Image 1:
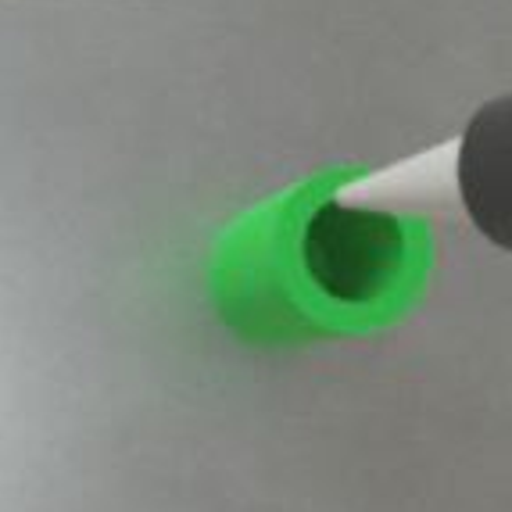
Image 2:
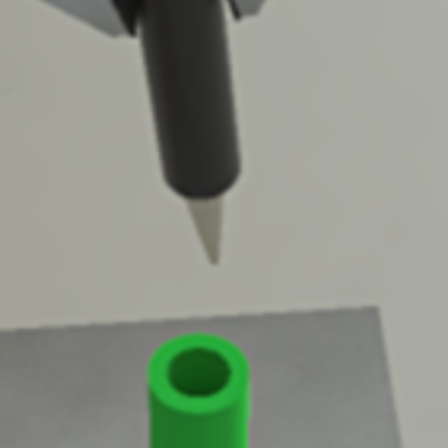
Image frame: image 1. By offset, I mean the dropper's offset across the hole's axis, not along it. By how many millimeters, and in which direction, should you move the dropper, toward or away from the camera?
6.6 mm away from the camera

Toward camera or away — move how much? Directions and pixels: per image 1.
6.6 mm away from the camera.

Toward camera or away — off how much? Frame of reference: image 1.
6.6 mm toward the camera.

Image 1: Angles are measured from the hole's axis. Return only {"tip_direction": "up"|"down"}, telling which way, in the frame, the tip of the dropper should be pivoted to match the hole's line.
{"tip_direction": "down"}

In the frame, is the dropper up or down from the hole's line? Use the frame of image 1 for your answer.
It's up from the line in the frame.

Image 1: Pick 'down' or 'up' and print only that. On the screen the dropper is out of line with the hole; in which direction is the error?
up

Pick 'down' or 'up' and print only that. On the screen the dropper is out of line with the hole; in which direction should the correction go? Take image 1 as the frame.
down

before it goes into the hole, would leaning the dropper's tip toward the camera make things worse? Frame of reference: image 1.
yes

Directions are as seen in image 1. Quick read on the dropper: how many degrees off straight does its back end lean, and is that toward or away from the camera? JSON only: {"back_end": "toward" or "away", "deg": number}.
{"back_end": "away", "deg": 9}

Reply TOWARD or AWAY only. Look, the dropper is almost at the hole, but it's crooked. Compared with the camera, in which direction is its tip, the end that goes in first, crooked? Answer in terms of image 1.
TOWARD
